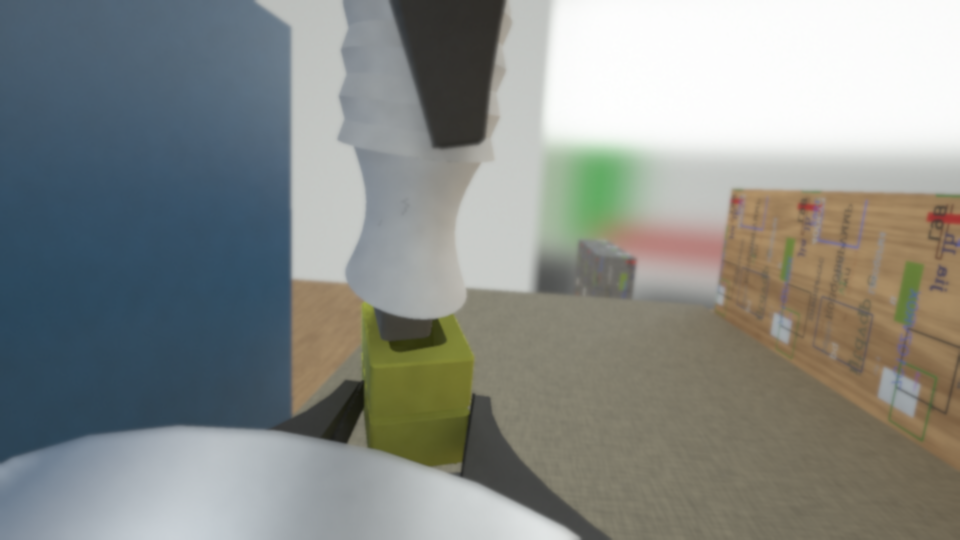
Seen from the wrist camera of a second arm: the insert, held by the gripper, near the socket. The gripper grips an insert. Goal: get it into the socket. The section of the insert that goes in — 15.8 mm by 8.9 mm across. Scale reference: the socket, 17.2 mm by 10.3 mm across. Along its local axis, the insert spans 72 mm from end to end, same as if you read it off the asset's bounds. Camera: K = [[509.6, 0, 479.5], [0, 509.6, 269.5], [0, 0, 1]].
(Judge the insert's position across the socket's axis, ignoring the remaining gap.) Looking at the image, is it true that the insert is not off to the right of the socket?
Yes
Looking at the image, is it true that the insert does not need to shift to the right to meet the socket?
No
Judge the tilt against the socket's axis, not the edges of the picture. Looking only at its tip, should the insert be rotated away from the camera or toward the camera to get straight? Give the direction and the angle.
Away from the camera, 5.1°
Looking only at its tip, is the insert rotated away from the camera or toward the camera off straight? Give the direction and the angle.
Toward the camera, 5.1°
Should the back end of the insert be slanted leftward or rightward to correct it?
It should be slanted leftward.
